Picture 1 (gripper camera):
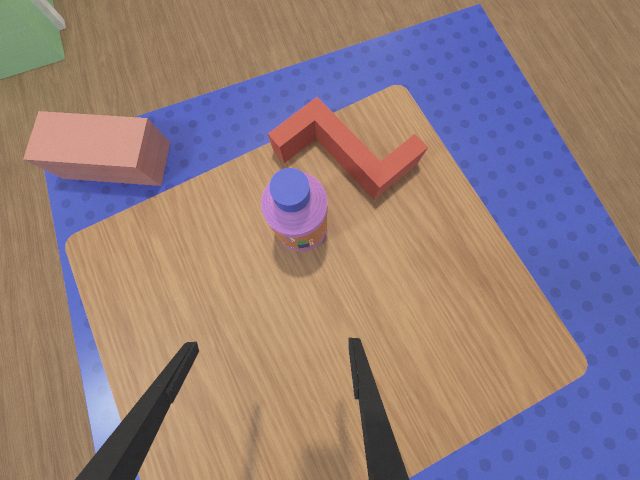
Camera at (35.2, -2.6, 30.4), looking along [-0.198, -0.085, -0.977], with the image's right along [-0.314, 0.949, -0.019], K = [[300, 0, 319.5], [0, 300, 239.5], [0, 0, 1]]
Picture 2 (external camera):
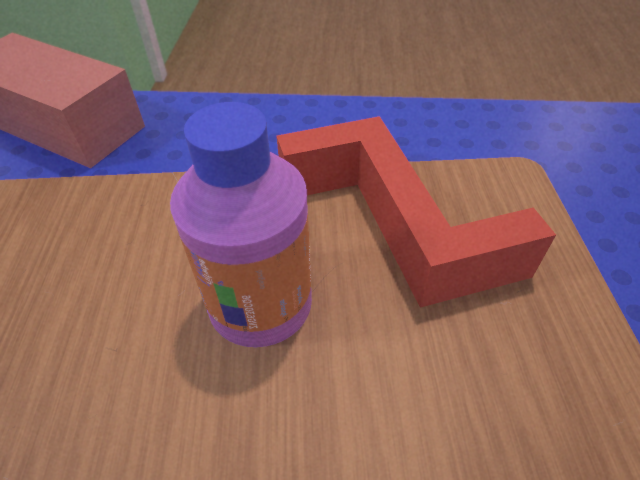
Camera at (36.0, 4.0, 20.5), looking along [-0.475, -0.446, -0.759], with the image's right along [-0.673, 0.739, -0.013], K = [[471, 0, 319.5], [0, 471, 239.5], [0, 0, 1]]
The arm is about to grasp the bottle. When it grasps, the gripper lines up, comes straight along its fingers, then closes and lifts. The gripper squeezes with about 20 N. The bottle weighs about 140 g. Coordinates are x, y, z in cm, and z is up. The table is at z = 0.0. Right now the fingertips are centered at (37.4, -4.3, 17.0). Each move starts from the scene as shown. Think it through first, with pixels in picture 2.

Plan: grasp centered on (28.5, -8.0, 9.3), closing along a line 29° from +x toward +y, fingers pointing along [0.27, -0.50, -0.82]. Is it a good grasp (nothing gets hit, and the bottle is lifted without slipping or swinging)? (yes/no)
Open fingertips: (184, 220) and (249, 110)
Their height above the table: 9.3 cm
Way in: clear.
The fingers overlap it by 2.1 cm from their tips.
Width at the pads: 2.7 cm
Once gripped, the pads press on it head-on.
Weight: about 140 g
Center of mass: (248, 243)
The pads can hold that.
Answer: yes

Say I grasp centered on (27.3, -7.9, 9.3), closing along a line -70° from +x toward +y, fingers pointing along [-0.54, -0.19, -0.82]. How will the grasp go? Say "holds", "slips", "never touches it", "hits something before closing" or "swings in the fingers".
Open fingertips: (175, 125) and (324, 164)
Their height above the table: 9.3 cm
Way in: clear.
The fingers overlap it by 2.1 cm from their tips.
Width at the pads: 2.7 cm
Once gripped, the pads press on it head-on.
Weight: about 140 g
Center of mass: (248, 243)
The pads can hold that.
Answer: holds
